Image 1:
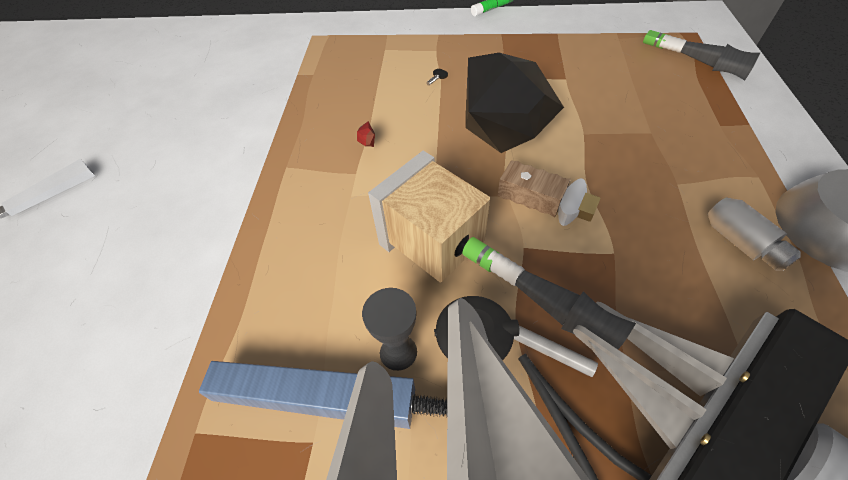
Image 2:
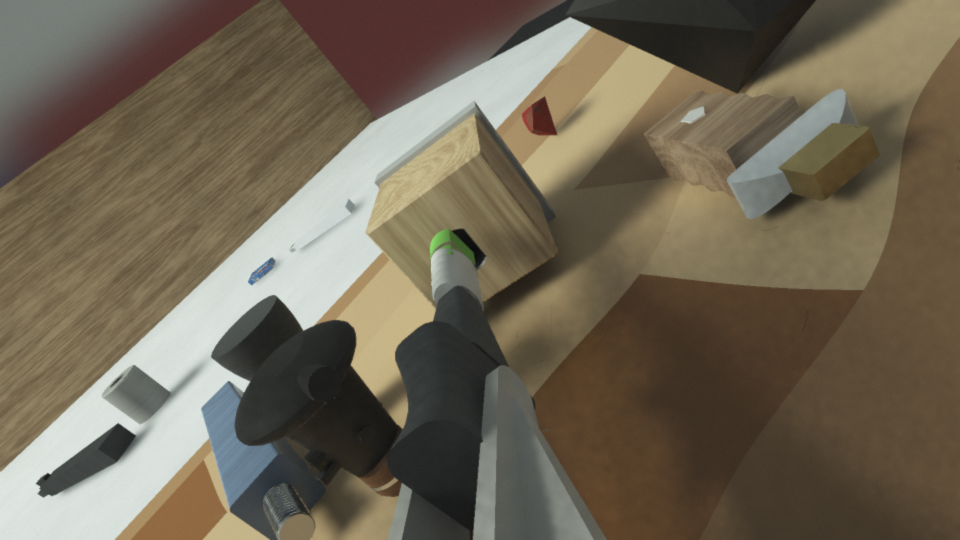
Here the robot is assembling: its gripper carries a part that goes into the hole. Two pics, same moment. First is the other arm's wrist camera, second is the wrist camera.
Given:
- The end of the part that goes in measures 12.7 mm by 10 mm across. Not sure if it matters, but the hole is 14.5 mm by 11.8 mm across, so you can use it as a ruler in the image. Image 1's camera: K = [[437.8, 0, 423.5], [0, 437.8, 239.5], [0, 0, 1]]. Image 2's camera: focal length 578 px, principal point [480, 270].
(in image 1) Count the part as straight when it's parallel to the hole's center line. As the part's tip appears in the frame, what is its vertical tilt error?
Tip tilted down

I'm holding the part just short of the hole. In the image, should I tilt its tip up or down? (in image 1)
Up

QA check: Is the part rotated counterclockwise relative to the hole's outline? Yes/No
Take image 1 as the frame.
Yes

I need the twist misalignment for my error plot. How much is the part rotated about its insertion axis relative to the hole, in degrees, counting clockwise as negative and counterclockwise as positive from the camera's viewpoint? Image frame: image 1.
5°

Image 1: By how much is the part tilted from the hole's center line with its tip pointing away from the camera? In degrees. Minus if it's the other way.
-2

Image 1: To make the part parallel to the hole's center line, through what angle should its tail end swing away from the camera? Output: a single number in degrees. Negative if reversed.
-2

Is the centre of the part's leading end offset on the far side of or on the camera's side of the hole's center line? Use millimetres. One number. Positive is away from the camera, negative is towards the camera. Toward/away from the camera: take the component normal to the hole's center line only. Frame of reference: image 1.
-4.3

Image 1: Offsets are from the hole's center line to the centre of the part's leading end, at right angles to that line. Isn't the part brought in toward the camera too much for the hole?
Yes
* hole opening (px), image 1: [463, 245]
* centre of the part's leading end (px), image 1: [469, 245]
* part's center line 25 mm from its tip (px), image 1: [506, 269]
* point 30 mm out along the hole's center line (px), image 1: [504, 275]
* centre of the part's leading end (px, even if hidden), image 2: [451, 247]
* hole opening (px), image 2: [462, 252]
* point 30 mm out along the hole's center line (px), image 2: [464, 303]
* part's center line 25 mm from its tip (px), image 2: [456, 287]
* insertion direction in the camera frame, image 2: [-0.04, -0.47, 0.88]
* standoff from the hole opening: 4.4 mm
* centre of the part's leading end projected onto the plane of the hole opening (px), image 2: [451, 241]
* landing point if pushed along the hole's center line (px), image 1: [462, 241]
